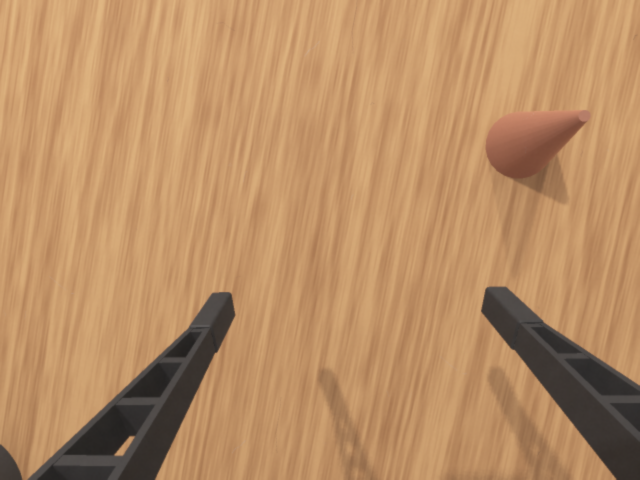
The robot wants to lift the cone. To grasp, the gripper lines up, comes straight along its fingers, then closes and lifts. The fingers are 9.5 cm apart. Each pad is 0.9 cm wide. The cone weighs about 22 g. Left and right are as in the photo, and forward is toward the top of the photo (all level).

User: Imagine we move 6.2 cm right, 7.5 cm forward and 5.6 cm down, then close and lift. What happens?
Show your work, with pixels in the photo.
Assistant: Open fingertips: (374, 148) and (546, 141)
Their height above the table: 2.3 cm
Way in: a finger hits the cone at (575, 130).
Answer: A finger hits the cone on the way in.

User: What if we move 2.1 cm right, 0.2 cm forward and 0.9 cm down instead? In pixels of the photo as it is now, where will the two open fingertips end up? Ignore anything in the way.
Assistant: (290, 295) and (524, 291)

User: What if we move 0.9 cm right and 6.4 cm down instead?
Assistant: (284, 277) and (442, 273)

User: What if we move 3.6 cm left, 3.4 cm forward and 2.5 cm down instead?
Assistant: (177, 219) and (377, 213)

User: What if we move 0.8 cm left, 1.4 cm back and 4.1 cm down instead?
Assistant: (246, 309) and (425, 306)

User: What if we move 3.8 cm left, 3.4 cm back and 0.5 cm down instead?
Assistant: (148, 379) and (377, 378)

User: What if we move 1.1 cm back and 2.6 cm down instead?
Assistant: (252, 312) and (452, 309)

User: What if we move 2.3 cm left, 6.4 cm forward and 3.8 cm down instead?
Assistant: (213, 162) and (398, 155)
